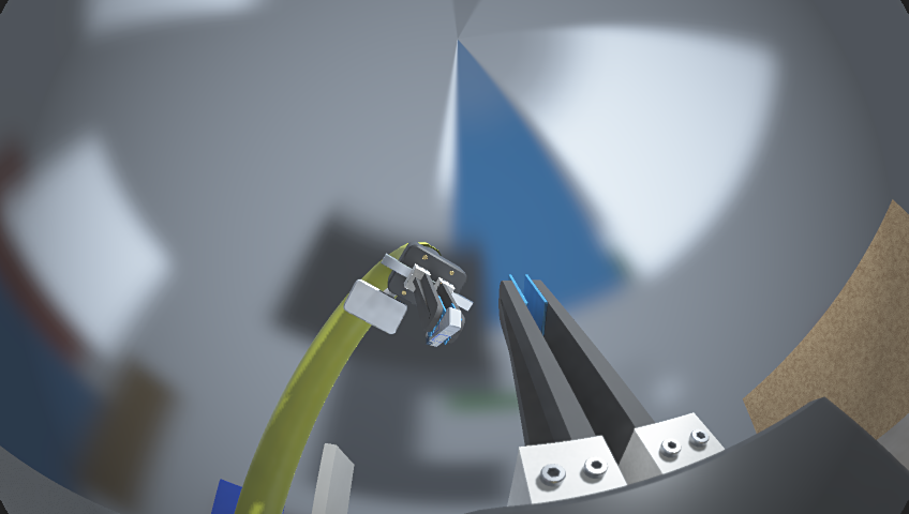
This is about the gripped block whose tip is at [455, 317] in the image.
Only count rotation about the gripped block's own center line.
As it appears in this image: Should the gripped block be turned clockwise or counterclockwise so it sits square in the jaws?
Clockwise

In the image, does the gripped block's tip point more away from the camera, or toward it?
Toward

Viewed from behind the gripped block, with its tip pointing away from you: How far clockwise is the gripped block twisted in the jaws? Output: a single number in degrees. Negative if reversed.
13

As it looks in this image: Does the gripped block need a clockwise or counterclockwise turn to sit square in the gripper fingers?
Clockwise
